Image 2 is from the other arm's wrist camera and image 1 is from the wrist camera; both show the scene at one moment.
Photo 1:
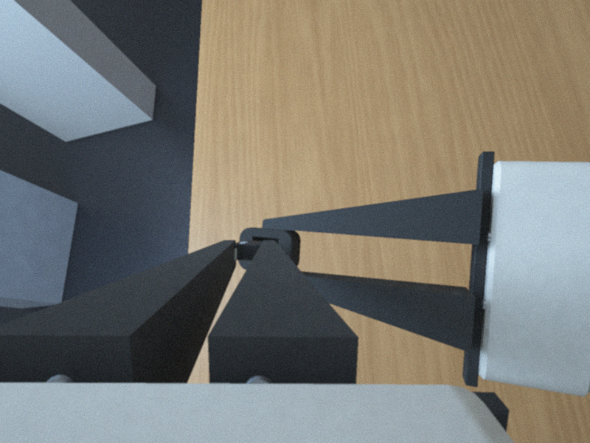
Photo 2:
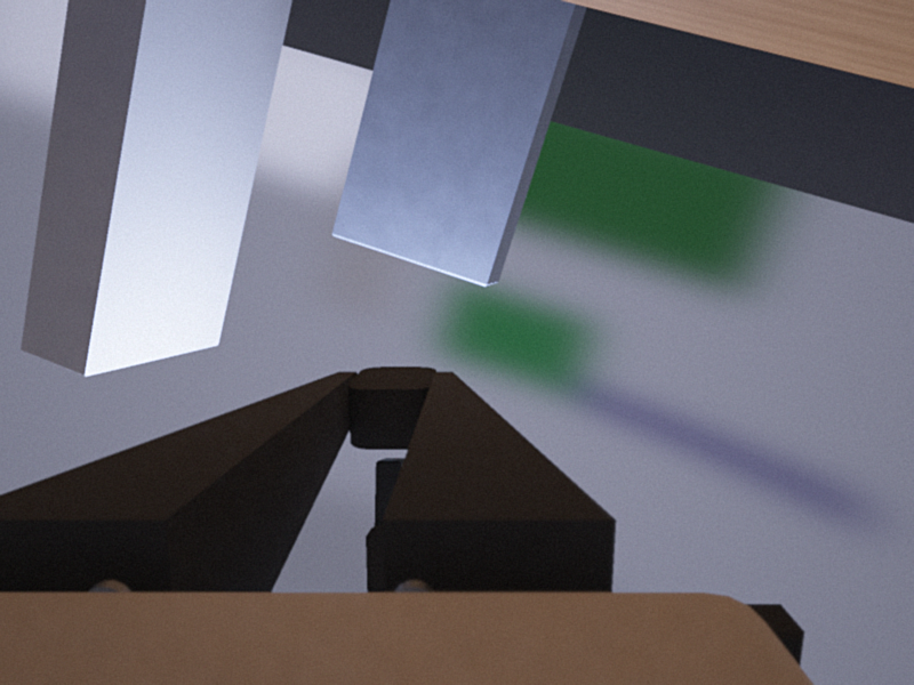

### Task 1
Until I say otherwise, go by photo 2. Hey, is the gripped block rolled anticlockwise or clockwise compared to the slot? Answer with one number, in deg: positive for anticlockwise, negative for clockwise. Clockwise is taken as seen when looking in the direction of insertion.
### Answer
3

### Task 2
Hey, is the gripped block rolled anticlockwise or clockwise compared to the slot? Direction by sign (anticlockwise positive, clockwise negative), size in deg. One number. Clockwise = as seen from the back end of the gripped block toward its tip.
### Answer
3

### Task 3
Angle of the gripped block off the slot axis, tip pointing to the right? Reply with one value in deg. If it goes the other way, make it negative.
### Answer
2

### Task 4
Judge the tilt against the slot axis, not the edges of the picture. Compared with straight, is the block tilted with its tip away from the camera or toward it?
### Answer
It's tilted with its tip away from the camera.

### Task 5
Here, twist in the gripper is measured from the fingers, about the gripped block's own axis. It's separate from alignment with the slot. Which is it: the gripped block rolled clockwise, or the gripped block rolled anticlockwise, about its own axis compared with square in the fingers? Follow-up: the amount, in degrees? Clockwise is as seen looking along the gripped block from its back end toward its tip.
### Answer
0°

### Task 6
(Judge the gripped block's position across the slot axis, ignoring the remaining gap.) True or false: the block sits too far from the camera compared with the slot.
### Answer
True

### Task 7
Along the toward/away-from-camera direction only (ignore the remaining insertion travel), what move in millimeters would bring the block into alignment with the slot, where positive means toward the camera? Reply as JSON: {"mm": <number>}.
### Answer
{"mm": 3}
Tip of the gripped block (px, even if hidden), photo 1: [254, 247]
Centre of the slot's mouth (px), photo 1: [265, 246]
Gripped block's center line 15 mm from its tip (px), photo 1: [251, 250]
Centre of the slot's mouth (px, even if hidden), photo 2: [388, 433]
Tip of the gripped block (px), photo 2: [392, 459]
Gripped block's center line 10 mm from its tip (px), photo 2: [391, 489]
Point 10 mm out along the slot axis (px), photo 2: [389, 462]
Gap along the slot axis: 0.010 m
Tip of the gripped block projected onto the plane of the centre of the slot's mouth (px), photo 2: [391, 430]
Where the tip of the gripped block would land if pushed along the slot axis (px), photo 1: [260, 247]

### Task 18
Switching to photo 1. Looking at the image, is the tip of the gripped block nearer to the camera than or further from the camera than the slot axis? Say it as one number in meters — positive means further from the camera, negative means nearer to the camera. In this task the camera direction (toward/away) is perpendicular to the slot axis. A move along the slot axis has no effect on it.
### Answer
0.003

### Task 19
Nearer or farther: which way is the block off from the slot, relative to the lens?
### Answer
Farther
